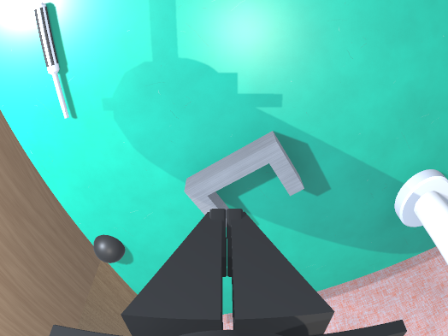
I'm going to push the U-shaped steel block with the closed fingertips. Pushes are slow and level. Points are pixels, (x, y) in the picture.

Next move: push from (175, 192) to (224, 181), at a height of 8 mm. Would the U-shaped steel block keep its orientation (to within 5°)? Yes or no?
Yes
